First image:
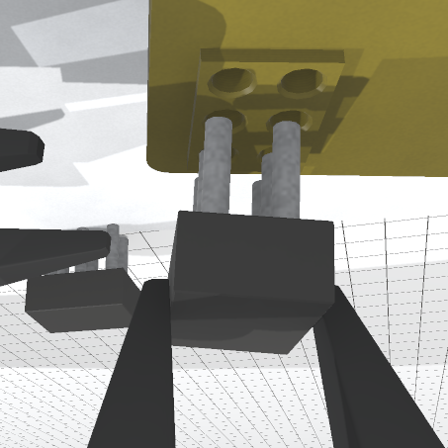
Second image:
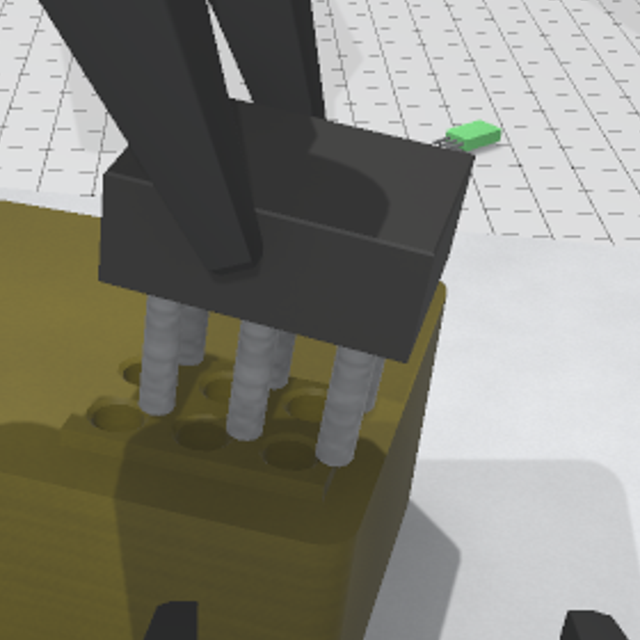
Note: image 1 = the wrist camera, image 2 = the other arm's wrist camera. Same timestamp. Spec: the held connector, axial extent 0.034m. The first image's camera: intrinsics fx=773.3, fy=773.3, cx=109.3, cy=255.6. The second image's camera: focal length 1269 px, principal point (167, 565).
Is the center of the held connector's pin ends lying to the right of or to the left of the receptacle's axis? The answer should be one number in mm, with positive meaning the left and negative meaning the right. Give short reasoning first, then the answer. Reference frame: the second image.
Leading end at (257, 403), receptacle at (216, 409)
Gap along the axis ≈ 3.5 mm
Pushed straight in, it lands at (255, 425)
Its miss has a component of 40.4 px to the right
Scale that way ≈ 7.44 px/mm
Offset = 40.4 / 7.44 = 5.4 mm
So: -5.4
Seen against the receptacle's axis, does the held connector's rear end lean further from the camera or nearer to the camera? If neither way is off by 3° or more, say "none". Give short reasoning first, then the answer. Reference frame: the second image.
Leading end at (257, 403)
30 mm back along its center line: (291, 194)
If it were straight, that would be at (275, 185)
The difference has a component of 7.8 px nearer to the camera
At about 3.57 px/mm, that's 7.8 / 3.57 = 2.2 mm
Its rear end leans asin(2.2 / 30) = 4° that way, so its leading end points further from the camera
So: nearer
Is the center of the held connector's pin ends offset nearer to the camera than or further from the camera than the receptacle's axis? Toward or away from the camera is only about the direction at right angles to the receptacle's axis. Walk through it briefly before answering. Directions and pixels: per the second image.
The second image: leading end at (257, 403), receptacle at (216, 409)
The first image: leading end at (243, 156), receptacle at (256, 123)
Let g be the gap along the axis, d the offset away from the second image's camera, and s the offset to the right in the second image
s ≈ 5.4 mm
In the second image it looks 1.1 mm out along the axis: 0.84 g + 0.54 d - 0.01 s = 1.1
In the first image it looks -2.9 mm across the axis (right is positive): 1.0 d + 0.08 s = -2.9
Solving: g = 3.5 mm, d = -3.3 mm
So: nearer
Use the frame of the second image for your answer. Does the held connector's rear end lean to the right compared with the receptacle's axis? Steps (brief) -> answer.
Leading end at (257, 403)
30 mm back along its center line: (291, 194)
If it were straight, that would be at (275, 185)
The difference has a component of 15.7 px to the right
At about 8.65 px/mm, that's 15.7 / 8.65 = 1.8 mm
Its rear end leans asin(1.8 / 30) = 3° that way, so its leading end points to the left
So: yes
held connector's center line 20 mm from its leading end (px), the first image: (240, 253)
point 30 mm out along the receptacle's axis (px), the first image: (264, 270)
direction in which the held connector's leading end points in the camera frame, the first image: [0.09, -0.94, 0.33]
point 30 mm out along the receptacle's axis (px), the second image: (228, 198)
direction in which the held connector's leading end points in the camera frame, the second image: [-0.08, 0.71, 0.70]
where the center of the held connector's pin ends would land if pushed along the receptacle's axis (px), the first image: (242, 140)
